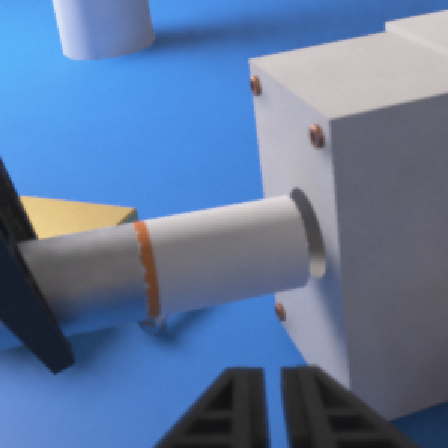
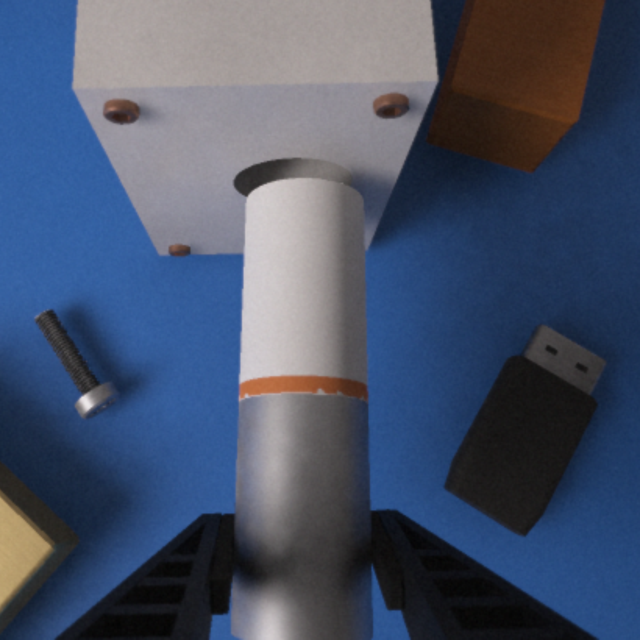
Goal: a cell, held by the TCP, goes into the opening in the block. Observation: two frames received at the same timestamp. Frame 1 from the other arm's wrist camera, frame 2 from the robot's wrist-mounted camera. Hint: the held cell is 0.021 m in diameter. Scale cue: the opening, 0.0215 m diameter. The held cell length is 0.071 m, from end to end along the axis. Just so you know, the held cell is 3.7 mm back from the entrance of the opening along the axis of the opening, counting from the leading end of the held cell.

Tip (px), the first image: (295, 240)
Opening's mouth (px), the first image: (306, 232)
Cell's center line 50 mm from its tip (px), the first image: (73, 283)
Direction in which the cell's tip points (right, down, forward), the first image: [0.96, -0.14, 0.24]
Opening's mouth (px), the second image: (292, 182)
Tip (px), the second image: (304, 201)
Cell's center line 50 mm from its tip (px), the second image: (302, 494)
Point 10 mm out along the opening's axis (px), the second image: (294, 235)
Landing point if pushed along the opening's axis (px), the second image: (304, 182)
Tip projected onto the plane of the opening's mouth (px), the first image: (310, 236)
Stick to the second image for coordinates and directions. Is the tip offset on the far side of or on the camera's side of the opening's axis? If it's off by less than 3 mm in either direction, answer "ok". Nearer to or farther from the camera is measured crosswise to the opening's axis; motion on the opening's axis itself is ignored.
ok
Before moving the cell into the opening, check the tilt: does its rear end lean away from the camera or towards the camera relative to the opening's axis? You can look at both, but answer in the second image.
Towards
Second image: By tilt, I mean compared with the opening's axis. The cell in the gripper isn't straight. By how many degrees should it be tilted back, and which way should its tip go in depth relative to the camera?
3°, tip toward the camera
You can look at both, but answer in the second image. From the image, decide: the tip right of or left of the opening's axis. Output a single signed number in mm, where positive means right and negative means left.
2.1
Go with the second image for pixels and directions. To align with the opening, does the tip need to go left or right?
Left
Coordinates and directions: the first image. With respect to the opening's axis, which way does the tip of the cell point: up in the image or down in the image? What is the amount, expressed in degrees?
Down, 4 deg
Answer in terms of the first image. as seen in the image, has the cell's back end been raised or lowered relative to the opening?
it's been raised.
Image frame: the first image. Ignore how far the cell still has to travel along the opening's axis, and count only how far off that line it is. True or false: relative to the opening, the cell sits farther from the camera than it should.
False
